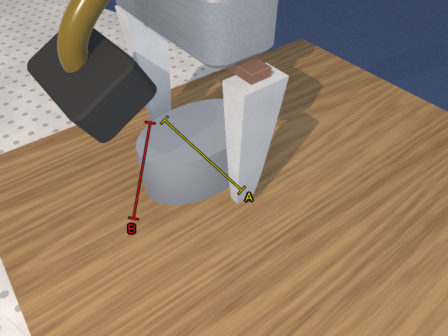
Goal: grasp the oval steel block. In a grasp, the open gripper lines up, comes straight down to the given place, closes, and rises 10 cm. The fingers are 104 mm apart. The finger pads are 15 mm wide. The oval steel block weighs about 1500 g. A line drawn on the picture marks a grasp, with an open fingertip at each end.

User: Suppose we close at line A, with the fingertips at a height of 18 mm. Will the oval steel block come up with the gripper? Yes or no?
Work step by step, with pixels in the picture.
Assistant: Open fingertips: (164, 120) and (241, 190)
Way in: clear.
The fingers overlap it by 24 mm from their tips.
Width at the pads: 62 mm
Once gripped, the pads press on it head-on.
Weight: about 1500 g
Center of mass: (198, 149), 1 mm horizontally from the middle of where it's gripped
The pads can hold that.
Answer: Yes
